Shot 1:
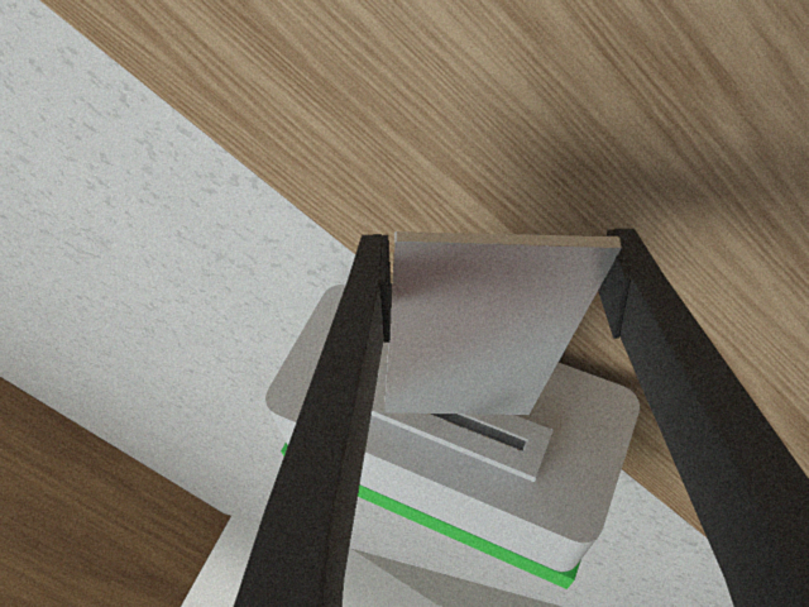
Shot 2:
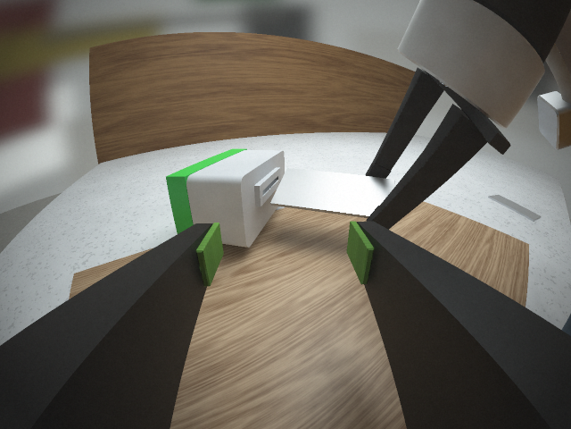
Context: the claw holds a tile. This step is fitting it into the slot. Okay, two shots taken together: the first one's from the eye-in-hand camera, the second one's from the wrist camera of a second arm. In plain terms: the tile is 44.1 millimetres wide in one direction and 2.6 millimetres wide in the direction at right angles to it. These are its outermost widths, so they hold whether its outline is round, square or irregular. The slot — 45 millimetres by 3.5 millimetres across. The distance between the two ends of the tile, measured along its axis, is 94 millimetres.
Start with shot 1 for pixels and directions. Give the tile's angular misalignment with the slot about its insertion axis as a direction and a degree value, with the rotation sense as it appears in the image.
anticlockwise 24 deg
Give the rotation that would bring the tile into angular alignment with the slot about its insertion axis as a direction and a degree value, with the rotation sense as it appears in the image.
clockwise 24 deg
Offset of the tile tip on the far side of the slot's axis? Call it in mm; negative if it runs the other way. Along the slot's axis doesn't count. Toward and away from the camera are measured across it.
0
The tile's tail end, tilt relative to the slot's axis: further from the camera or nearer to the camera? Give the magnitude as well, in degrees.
nearer, 1°
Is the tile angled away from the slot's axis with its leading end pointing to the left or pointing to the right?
left
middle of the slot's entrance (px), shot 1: (456, 418)
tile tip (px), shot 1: (456, 409)
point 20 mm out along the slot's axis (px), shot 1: (457, 392)
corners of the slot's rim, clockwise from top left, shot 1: (393, 387), (526, 440), (522, 450), (389, 396)
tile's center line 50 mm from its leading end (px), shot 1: (478, 337)
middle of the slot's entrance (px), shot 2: (271, 184)
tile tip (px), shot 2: (279, 185)
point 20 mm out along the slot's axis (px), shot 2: (295, 186)
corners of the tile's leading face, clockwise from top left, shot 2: (287, 168), (287, 170), (270, 205), (270, 202)
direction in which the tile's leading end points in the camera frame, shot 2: [-0.95, -0.14, 0.29]
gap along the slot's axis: 7 mm
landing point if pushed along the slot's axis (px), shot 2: (271, 184)
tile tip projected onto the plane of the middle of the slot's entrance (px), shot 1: (456, 418)
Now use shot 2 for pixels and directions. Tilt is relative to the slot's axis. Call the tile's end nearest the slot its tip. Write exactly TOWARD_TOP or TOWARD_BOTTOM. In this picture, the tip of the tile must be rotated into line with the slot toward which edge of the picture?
TOWARD_BOTTOM
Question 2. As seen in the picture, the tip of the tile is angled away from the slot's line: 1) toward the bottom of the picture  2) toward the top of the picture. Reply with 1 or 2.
2
